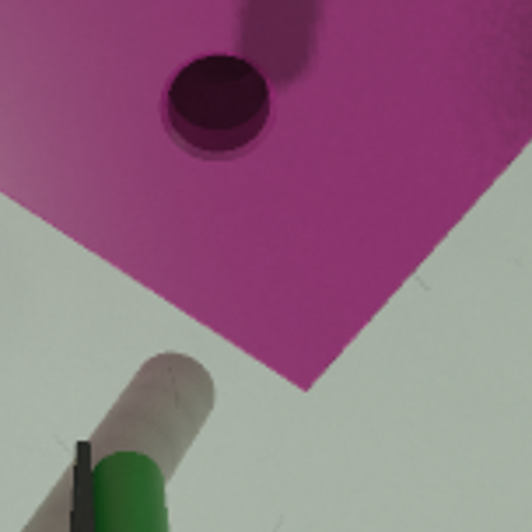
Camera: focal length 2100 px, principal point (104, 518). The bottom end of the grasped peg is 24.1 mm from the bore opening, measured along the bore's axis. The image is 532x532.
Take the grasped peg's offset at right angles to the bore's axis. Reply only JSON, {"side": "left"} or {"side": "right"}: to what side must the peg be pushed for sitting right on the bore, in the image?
{"side": "right"}
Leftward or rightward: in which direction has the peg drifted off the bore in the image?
Leftward
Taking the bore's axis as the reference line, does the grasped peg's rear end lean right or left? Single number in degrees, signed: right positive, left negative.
-13
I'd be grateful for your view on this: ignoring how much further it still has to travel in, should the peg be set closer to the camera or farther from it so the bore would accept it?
closer
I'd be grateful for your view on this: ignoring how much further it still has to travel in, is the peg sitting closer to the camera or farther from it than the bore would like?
farther
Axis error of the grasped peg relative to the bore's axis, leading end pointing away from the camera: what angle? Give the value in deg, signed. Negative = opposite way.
+10
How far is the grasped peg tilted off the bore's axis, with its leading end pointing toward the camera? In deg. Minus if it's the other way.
-10
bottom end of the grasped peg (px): (174, 392)
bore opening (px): (218, 106)
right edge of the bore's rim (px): (270, 105)
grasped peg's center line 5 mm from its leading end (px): (155, 419)
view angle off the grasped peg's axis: 24°
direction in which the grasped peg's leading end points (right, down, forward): [0.26, -0.40, 0.88]
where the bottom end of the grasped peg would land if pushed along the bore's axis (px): (176, 229)
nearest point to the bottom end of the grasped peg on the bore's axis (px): (223, 257)
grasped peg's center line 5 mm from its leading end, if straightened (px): (173, 432)
